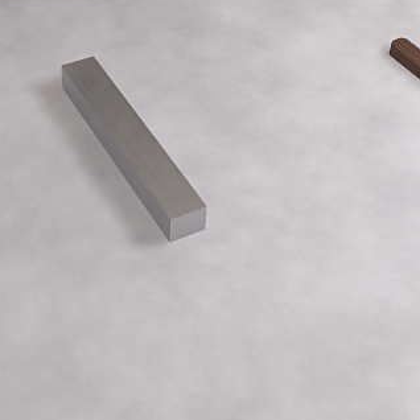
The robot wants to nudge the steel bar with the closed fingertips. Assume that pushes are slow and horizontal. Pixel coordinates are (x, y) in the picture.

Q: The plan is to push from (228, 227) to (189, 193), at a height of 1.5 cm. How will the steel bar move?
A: It slides along with almost no turn.
